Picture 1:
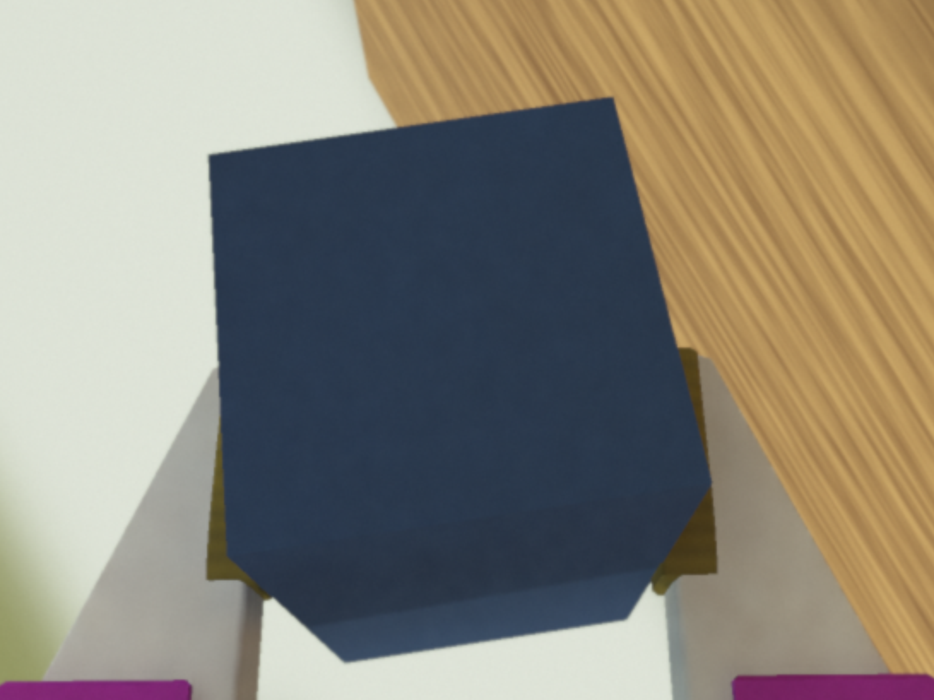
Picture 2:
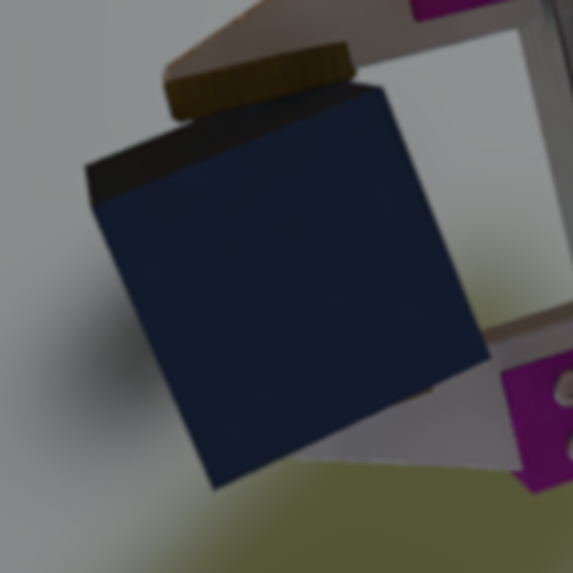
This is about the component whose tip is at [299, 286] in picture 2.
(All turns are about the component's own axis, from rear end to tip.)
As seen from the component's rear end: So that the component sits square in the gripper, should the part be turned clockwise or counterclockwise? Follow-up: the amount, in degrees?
Counterclockwise, 8.0°

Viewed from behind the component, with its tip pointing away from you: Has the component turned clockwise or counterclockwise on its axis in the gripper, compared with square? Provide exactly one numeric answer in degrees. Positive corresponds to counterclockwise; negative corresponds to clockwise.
-8.0

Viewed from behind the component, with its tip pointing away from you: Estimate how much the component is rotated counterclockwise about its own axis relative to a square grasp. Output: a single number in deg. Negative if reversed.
-8.0

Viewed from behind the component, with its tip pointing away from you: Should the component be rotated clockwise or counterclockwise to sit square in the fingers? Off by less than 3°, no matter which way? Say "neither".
Counterclockwise
